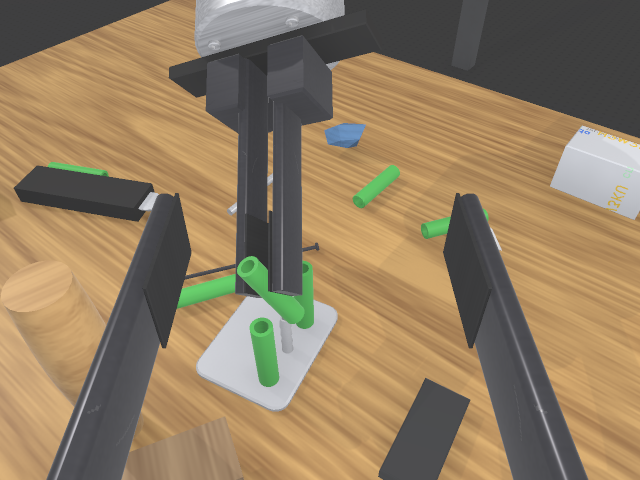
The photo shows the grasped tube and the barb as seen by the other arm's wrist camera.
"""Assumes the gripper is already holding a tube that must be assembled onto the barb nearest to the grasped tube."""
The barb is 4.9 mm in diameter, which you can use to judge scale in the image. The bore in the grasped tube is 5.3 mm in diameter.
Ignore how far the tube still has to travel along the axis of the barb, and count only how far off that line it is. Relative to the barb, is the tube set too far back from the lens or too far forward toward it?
Too far forward toward the lens, 1.5 mm.
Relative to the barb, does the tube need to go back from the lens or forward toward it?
Back from the lens, 1.5 mm.
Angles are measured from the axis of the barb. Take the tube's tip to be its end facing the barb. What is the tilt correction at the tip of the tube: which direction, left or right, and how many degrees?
Left, 25°
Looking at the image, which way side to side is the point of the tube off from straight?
Right
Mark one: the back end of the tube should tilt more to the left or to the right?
right
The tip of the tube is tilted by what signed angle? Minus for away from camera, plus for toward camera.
-3°
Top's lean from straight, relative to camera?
3° toward the camera.
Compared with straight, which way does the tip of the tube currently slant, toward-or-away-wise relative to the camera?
Away from the camera
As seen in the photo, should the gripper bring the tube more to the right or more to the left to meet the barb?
It should bring it more to the left.
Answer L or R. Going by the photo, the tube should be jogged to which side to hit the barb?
L
